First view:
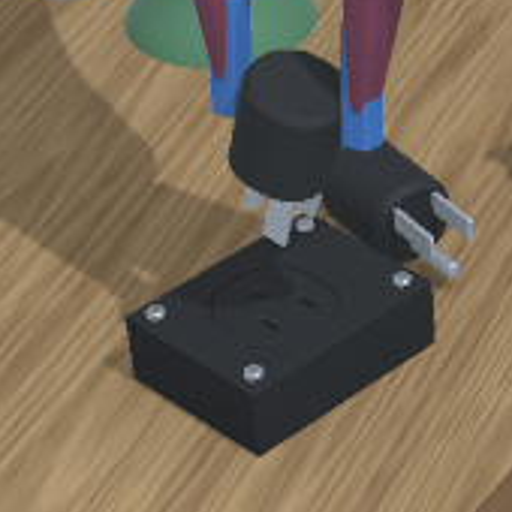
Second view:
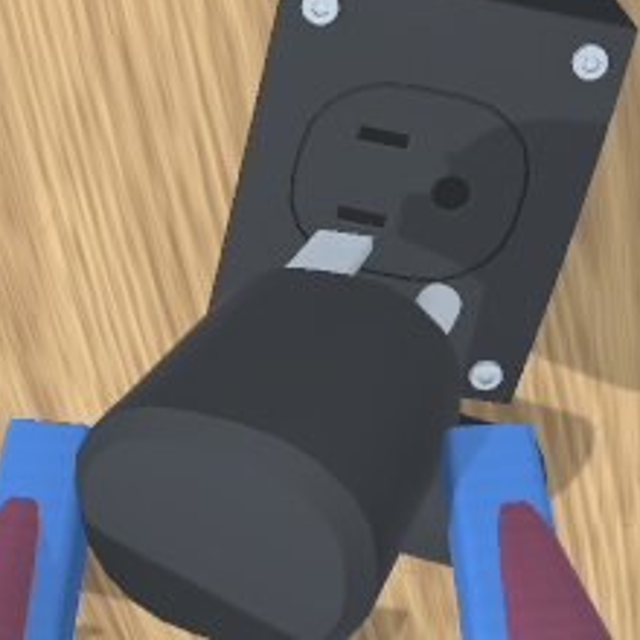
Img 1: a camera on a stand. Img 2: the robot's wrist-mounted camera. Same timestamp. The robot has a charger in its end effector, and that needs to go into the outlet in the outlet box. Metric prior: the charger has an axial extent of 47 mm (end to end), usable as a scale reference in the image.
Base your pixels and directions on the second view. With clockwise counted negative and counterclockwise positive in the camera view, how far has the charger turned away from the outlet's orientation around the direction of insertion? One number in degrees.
+13°
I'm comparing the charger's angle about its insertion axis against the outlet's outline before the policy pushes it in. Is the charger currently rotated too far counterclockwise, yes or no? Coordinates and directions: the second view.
Yes.
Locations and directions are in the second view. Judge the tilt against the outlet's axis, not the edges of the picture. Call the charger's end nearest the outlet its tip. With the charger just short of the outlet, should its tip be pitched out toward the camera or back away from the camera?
Out toward the camera
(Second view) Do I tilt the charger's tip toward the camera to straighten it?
Yes.
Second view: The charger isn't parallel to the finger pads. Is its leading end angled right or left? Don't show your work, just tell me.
right
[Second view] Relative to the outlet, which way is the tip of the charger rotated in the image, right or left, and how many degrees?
Right, 17 degrees
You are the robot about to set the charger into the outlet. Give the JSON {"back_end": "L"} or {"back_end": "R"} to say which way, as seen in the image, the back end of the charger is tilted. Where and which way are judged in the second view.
{"back_end": "L"}
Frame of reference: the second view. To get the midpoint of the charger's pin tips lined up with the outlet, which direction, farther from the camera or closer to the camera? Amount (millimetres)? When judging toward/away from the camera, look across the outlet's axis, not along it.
farther, 1 mm
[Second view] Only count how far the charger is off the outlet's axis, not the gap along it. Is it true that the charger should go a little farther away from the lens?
Yes
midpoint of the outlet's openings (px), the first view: [274, 303]
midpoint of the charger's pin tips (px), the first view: [272, 215]
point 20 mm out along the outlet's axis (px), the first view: [267, 241]
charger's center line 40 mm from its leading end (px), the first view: [294, 103]
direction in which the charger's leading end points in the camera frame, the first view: [-0.29, 0.64, 0.71]
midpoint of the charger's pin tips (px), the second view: [389, 293]
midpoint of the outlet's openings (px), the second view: [409, 186]
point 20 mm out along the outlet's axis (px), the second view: [412, 257]
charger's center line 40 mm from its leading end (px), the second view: [245, 502]
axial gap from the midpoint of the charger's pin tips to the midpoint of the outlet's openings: 30 mm
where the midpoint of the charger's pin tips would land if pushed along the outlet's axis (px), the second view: [389, 182]
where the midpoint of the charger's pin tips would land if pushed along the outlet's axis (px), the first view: [281, 308]
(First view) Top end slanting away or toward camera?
toward
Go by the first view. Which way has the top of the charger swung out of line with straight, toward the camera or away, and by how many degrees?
Toward the camera, 13°
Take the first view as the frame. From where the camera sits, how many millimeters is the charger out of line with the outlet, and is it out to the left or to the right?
2 mm, to the right
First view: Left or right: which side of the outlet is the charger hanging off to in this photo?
right
